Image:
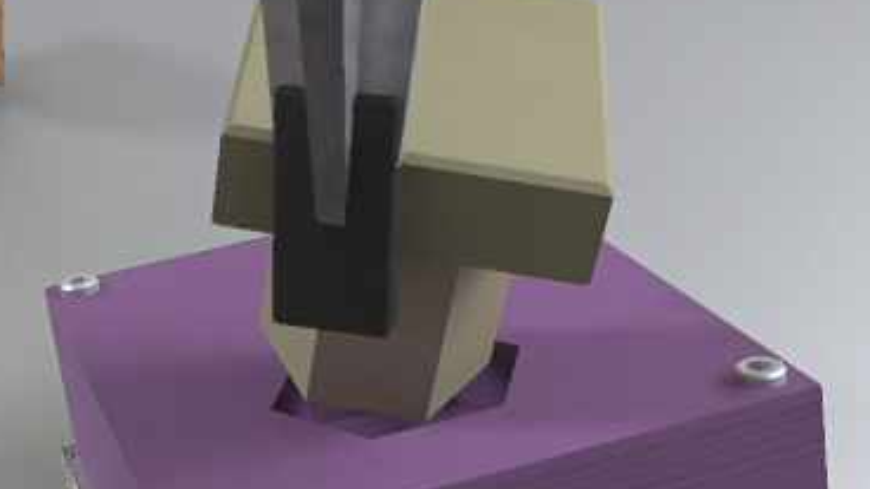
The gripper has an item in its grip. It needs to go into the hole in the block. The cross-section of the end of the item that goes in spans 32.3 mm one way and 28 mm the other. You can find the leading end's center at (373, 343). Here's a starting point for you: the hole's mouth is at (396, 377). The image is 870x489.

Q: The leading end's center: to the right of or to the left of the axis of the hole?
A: Left
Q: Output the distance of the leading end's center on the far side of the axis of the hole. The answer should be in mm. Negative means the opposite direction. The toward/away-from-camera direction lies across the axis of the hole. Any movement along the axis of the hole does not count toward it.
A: -1.1
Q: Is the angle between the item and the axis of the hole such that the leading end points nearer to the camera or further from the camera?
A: Further
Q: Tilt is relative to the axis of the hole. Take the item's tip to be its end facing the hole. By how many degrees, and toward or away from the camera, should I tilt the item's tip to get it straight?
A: 18 degrees, toward the camera.
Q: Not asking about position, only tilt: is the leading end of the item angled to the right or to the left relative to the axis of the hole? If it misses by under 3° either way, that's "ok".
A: Left
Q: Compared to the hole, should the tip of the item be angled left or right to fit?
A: Right.
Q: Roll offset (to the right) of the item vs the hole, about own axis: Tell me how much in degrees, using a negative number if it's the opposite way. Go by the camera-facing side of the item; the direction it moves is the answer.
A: -23
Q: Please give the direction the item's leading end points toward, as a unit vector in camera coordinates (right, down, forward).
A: [-0.09, 0.82, 0.57]
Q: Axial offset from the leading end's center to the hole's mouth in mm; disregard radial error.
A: 6.0 mm
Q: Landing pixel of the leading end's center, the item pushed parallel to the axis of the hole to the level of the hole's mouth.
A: (379, 382)
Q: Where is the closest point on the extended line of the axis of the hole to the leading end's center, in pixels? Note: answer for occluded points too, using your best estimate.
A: (391, 338)
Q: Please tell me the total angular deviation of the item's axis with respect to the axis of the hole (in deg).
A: 23
